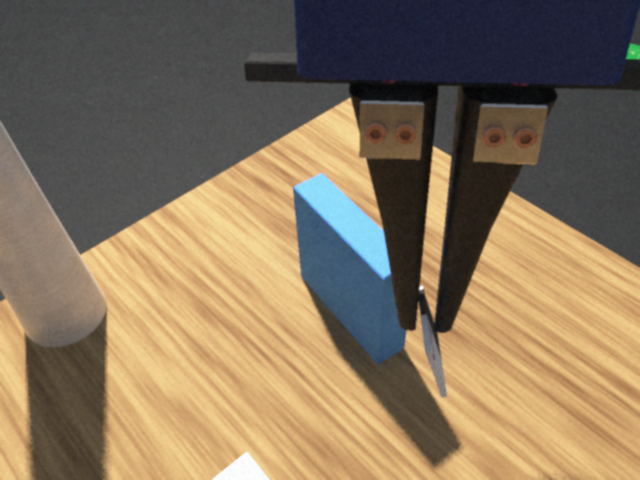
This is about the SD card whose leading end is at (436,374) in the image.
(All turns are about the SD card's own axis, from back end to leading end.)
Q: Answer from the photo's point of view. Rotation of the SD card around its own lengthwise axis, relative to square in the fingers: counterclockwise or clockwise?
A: Counterclockwise
